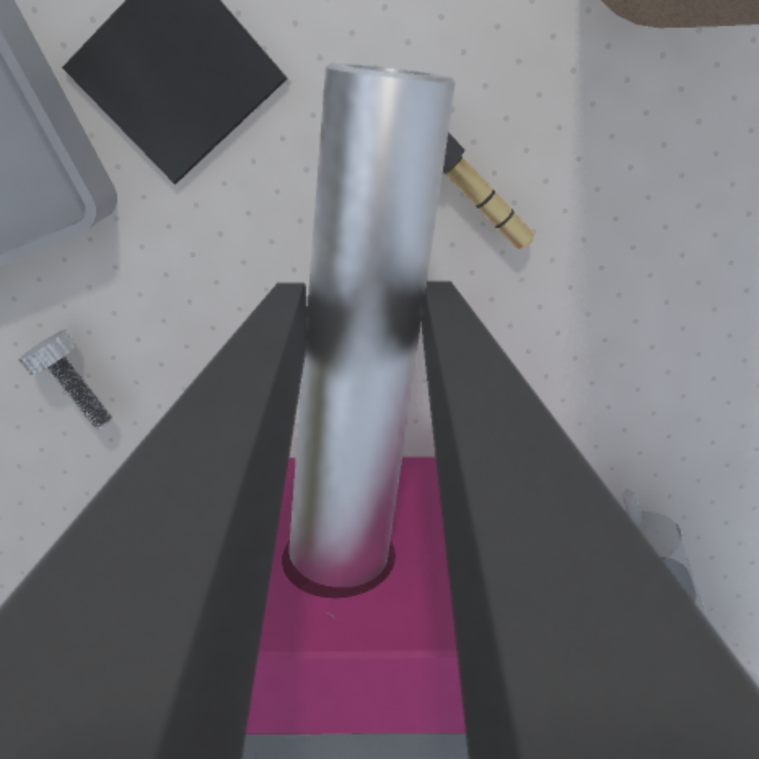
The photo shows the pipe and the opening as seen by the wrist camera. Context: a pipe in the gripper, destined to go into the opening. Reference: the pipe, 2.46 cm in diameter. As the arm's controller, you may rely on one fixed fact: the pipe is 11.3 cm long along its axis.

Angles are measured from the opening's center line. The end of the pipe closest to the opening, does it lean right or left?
It leans left.
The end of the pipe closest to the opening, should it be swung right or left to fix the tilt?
It should be swung right.
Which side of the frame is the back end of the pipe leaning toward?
Right
